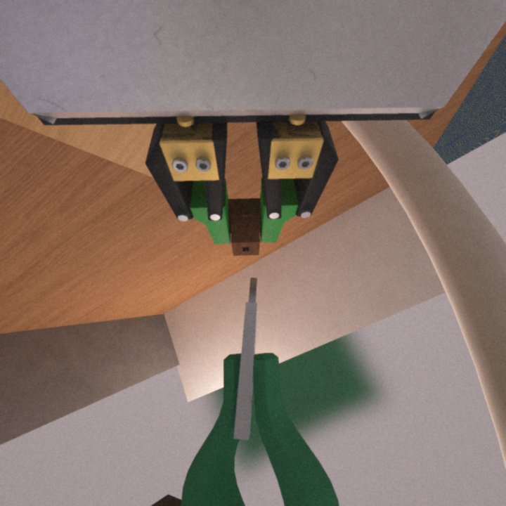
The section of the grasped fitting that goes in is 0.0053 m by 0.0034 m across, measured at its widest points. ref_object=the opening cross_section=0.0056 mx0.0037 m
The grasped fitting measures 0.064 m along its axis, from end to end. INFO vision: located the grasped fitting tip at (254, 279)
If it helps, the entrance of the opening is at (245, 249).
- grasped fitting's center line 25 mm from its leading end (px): (250, 330)
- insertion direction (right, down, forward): [-0.04, -0.91, 0.41]
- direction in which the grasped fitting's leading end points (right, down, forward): [0.07, -0.87, 0.49]
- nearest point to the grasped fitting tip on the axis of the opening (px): (246, 280)
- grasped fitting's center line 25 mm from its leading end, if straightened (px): (256, 330)
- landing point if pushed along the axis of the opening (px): (252, 248)

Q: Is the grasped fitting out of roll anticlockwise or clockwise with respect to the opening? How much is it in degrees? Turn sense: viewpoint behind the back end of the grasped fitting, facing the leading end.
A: Can't tell exactly from this view: somewhere between 23 degrees clockwise and 23 degrees anticlockwise. I'd look again from closer, or from another side.

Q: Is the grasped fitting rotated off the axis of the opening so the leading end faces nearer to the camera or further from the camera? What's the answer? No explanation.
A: further

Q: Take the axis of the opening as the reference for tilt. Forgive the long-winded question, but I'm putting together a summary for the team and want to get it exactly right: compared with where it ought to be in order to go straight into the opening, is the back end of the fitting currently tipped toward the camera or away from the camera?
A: Toward

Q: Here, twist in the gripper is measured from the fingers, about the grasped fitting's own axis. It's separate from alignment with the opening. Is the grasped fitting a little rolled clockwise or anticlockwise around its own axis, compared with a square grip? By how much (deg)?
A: Hard to tell from this view: probably between 47 degrees clockwise and 1 degree clockwise. I'd look again from closer, or from another side.

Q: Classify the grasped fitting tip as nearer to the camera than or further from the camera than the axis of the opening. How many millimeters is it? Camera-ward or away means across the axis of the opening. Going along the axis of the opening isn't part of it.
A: 0.3 mm nearer
